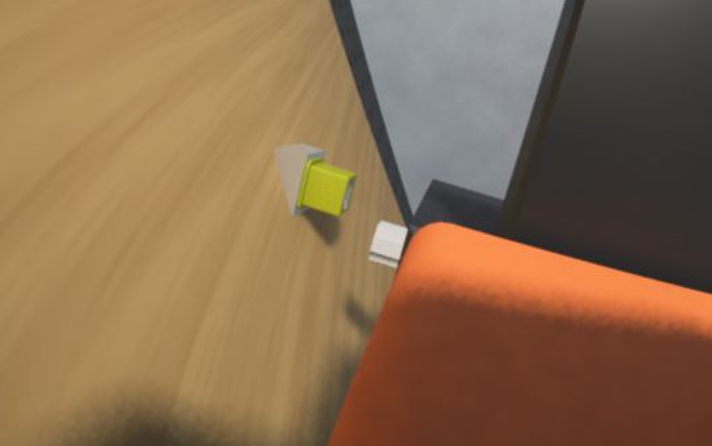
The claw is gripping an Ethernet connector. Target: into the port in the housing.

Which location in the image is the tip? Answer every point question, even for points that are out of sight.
(374, 239)
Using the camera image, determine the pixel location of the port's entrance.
(348, 194)
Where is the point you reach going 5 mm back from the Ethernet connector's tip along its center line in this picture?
(389, 244)
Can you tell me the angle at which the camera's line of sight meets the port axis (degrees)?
79
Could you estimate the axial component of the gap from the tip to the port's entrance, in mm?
19.3
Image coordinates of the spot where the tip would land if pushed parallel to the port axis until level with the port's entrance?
(317, 221)
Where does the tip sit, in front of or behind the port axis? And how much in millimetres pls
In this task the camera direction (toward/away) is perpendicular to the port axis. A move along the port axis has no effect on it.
Can't tell exactly from this view: somewhere between 43.0 mm in front and 30.0 mm in front. I'd look again from closer, or from another side.
